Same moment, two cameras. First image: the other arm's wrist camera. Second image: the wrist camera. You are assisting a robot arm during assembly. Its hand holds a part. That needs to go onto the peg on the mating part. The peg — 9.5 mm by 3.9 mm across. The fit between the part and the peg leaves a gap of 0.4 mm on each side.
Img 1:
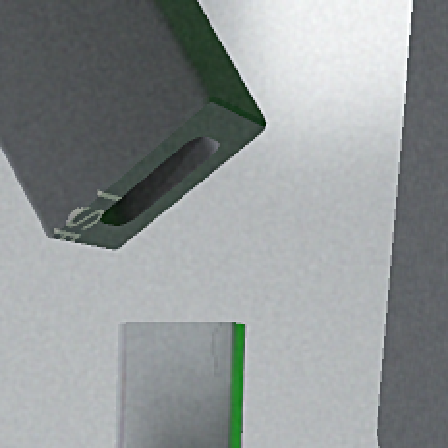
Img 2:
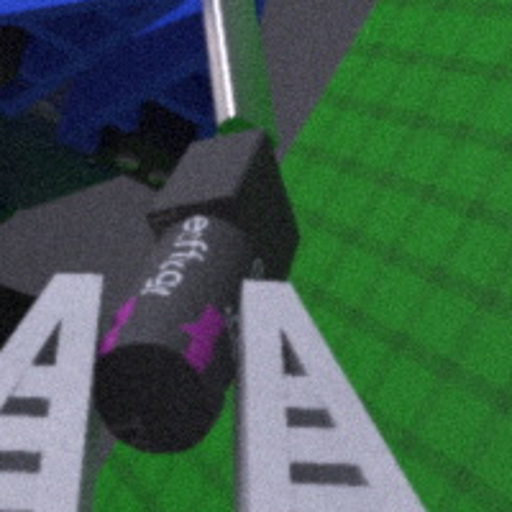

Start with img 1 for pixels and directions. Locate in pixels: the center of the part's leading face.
(158, 183)
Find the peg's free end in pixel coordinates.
(181, 327)
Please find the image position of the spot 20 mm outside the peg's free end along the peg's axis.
(190, 59)
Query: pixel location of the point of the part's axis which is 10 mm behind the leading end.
(98, 73)
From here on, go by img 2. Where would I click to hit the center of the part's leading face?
(245, 191)
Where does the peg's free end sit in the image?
(248, 136)
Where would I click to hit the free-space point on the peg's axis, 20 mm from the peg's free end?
(265, 254)
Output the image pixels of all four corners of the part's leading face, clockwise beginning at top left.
(188, 142), (266, 125), (302, 239), (226, 253)
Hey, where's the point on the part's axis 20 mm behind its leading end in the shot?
(211, 266)
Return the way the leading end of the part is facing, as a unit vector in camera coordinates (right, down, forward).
[0.25, -0.36, 0.90]
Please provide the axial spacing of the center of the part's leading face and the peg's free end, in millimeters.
11
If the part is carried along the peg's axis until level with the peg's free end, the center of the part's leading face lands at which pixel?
(237, 129)
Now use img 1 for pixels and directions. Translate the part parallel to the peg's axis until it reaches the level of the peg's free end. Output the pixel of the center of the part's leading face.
(154, 327)
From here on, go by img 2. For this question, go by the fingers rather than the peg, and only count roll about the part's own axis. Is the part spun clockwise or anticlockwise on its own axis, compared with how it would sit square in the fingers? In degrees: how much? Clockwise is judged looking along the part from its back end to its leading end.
21.0 degrees anticlockwise
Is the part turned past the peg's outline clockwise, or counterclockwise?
clockwise
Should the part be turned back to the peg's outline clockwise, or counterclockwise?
counterclockwise
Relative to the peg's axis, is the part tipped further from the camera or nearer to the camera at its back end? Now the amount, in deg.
26.7 degrees nearer
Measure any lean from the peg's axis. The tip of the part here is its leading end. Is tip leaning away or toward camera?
away
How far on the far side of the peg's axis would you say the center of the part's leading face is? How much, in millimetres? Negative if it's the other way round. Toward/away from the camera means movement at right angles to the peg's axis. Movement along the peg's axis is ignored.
-2
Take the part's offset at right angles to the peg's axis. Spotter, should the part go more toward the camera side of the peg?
No
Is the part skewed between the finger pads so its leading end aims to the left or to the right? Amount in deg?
13.4 degrees right
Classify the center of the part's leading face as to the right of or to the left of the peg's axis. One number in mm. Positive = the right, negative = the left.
-1
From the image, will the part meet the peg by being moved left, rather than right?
No
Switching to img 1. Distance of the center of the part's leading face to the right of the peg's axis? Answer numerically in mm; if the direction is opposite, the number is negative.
-2
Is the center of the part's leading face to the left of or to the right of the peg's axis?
Left
